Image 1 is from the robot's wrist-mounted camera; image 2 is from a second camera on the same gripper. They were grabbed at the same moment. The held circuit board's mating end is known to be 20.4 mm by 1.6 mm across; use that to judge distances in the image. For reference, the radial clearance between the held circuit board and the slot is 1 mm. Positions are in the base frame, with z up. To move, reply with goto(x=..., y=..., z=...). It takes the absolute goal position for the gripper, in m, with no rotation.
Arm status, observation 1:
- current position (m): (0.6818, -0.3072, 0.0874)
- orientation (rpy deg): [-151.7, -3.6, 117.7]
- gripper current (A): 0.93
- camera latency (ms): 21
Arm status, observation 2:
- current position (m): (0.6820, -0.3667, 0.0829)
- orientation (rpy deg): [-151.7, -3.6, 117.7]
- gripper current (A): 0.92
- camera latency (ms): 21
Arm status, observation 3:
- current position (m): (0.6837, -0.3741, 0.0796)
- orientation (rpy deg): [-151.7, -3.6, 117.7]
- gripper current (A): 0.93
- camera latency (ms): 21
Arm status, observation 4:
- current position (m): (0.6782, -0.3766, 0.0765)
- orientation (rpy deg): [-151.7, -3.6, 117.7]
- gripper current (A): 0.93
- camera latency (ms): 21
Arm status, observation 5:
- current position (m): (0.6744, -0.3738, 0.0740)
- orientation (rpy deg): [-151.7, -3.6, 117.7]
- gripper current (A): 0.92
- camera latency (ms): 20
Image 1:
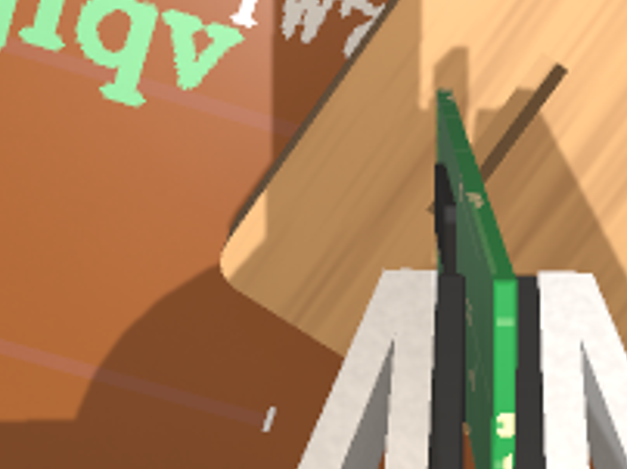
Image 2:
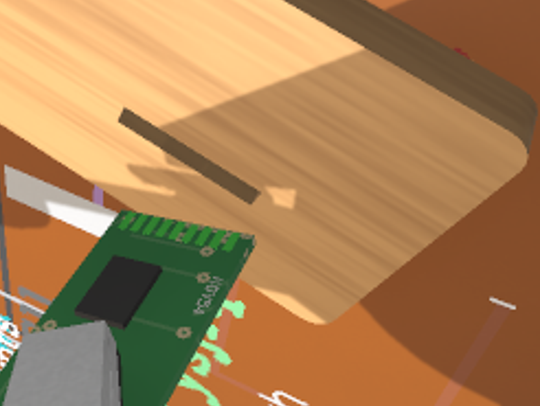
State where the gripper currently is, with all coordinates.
(0.6744, -0.3738, 0.0740)
